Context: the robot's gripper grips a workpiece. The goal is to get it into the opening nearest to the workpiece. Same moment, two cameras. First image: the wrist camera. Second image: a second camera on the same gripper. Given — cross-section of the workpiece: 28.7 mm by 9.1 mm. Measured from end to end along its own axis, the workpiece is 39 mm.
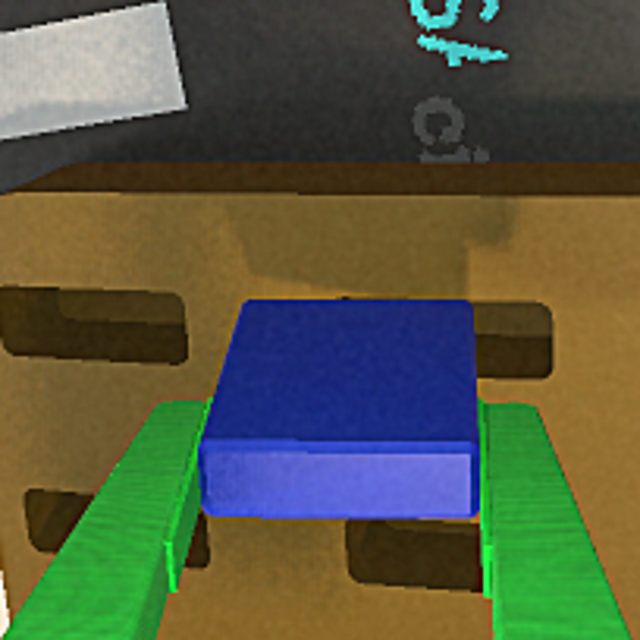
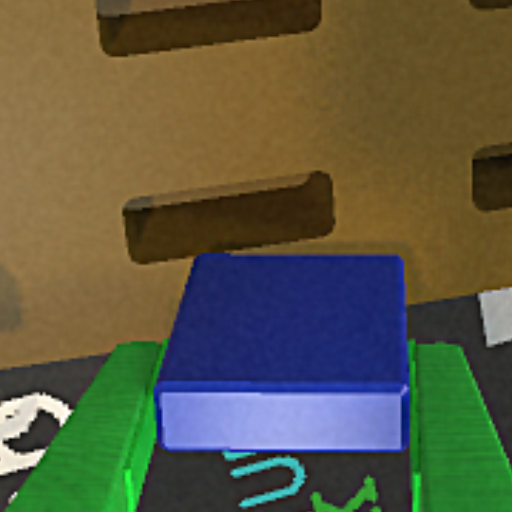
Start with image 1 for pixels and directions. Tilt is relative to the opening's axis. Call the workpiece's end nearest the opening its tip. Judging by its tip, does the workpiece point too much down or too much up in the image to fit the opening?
up
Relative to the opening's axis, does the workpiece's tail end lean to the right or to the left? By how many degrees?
right, 14°
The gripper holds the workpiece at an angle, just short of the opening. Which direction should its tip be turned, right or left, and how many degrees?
Right, 14 degrees
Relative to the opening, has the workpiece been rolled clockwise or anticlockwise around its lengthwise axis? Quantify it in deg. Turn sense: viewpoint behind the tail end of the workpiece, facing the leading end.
clockwise, 3°
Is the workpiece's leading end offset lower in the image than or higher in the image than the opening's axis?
higher
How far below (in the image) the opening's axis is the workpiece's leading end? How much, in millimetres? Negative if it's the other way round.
-4.6
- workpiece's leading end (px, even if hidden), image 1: (357, 330)
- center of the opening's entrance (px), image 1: (439, 338)
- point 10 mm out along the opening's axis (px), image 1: (420, 363)
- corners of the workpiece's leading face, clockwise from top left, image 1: (248, 303), (465, 303), (465, 357), (251, 356)
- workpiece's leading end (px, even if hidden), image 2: (298, 282)
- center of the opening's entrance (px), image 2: (230, 217)
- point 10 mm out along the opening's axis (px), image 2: (241, 249)
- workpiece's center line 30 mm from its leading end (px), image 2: (285, 384)
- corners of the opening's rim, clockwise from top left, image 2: (120, 199), (331, 168), (336, 235), (130, 266)
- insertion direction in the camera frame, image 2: [-0.24, -0.39, 0.89]
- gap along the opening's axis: 12.7 mm
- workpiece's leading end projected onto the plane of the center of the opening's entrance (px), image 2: (281, 240)
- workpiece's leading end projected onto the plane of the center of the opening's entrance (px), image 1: (385, 301)
